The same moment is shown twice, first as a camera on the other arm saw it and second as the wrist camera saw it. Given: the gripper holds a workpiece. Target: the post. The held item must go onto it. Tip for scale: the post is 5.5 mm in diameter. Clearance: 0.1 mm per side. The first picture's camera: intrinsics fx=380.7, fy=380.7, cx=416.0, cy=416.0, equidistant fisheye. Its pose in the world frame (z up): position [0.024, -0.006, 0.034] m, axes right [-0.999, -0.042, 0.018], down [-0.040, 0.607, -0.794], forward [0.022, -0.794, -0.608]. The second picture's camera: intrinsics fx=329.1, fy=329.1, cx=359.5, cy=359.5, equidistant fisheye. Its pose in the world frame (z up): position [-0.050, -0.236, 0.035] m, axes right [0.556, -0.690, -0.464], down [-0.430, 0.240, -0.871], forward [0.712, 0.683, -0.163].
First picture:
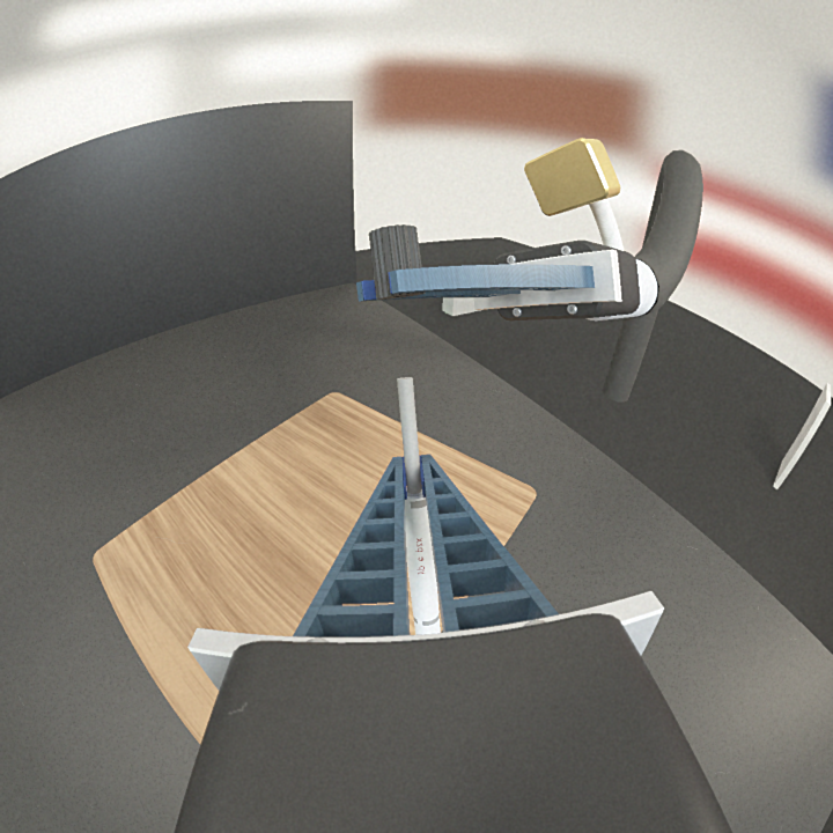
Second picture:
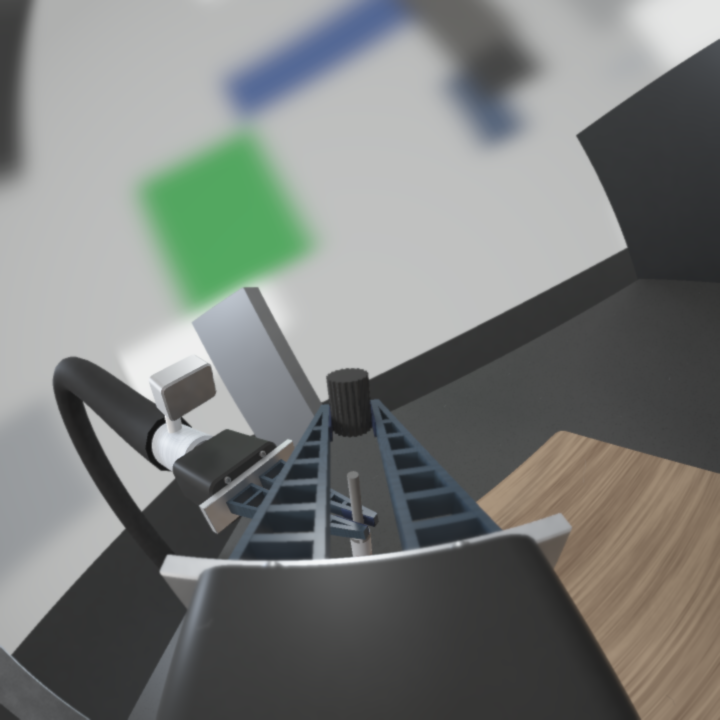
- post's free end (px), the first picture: (404, 378)
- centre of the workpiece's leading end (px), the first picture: (400, 296)
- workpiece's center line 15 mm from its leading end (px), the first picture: (395, 254)
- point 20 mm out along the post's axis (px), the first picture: (399, 320)
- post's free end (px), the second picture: (352, 474)
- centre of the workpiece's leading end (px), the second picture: (352, 427)
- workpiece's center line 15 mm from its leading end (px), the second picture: (349, 395)
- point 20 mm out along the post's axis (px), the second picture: (348, 440)
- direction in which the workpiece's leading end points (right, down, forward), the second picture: [0.08, 0.95, 0.30]
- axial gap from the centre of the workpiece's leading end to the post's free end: 28.7 mm
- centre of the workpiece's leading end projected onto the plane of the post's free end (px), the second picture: (357, 478)
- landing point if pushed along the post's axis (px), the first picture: (407, 377)

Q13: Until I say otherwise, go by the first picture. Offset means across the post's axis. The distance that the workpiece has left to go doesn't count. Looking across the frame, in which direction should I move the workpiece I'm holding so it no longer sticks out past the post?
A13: To the left.

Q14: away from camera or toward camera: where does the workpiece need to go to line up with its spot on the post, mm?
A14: toward camera, 3.4 mm

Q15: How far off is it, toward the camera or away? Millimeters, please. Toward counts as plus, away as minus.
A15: -3.4 mm
